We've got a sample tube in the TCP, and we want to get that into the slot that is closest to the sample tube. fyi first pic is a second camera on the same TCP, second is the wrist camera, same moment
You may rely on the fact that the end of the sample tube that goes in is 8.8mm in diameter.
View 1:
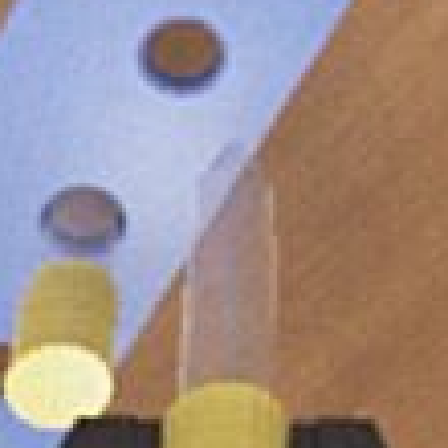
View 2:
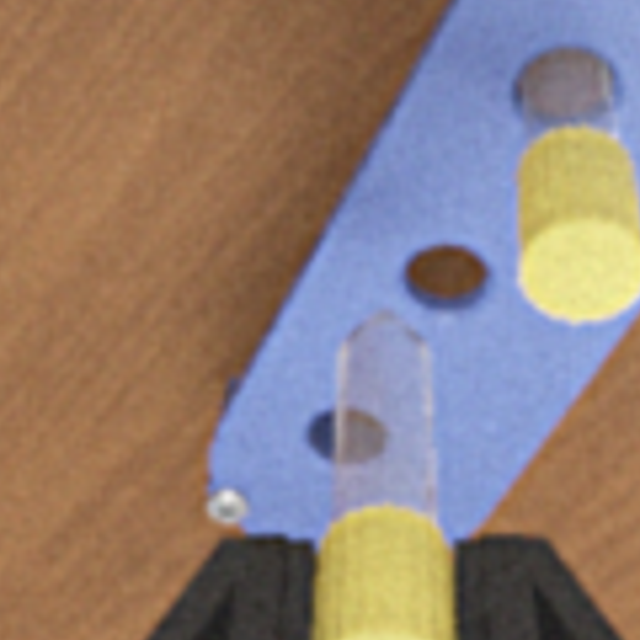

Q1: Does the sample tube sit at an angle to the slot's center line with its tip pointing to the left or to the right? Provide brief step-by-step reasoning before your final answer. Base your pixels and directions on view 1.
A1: Tip at (234, 148)
30 mm back along its center line: (228, 358)
If it were straight, that would be at (242, 325)
The difference has a component of 14.8 px to the left
At about 10.81 px/mm, that's 14.8 / 10.81 = 1.4 mm
Its rear end leans asin(1.4 / 30) = 3° that way, so its tip points to the right
Answer: Right
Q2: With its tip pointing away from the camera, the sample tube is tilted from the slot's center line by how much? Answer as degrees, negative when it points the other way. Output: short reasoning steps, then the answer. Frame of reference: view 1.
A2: If it were straight, the sample tube would be seen about 33° from end-on
It's seen about 40° from end-on
Its rear end leans 40 - 33 = 7° further from the camera, so its tip points nearer to the camera
Answer: -7
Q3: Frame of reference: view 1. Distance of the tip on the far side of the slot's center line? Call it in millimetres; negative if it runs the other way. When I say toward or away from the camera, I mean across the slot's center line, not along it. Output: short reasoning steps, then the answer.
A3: View 1: tip at (234, 148), slot at (182, 57)
View 2: tip at (384, 317), slot at (446, 283)
Let g be the gap along the axis, d the offset away from view 1's camera, and s the offset to the right in view 1
s ≈ 6.0 mm
In view 1 it looks 10.4 mm out along the axis: 0.47 g + 0.88 d - 0.04 s = 10.4
In view 2 it looks 3.5 mm out along the axis: 0.62 g - 0.79 d + 0.04 s = 3.5
Solving: g = 12.3 mm, d = 5.5 mm
Answer: 5.5
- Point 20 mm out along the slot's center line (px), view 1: (180, 146)
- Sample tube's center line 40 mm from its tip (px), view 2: (384, 579)
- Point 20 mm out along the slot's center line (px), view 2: (445, 407)
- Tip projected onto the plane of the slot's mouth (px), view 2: (388, 244)
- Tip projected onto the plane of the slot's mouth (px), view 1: (232, 94)
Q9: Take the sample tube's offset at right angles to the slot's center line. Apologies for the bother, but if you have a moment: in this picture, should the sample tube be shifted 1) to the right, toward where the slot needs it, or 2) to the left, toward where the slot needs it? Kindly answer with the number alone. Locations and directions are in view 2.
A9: 1
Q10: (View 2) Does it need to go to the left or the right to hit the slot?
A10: right
